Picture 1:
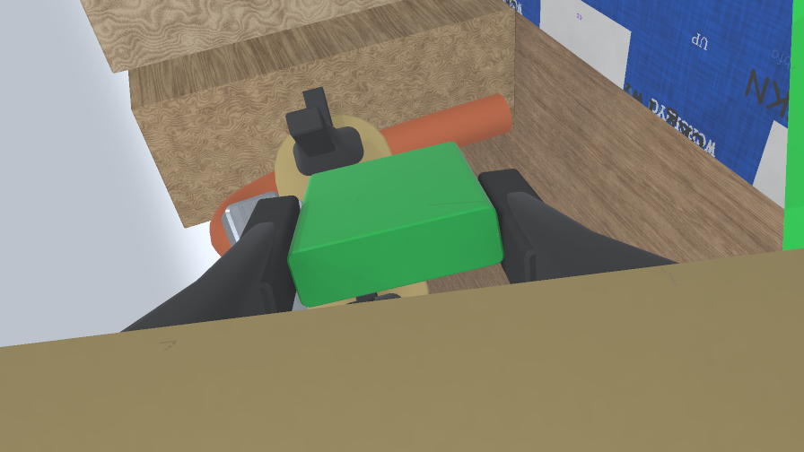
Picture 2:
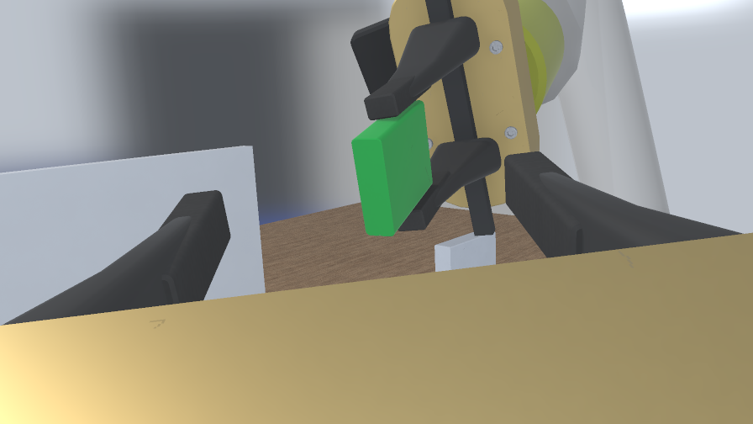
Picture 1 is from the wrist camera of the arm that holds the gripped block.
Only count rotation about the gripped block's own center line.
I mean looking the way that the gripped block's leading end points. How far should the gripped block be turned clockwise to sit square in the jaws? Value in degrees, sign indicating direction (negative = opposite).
7
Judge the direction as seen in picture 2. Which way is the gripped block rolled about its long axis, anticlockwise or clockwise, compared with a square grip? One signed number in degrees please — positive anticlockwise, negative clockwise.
-7
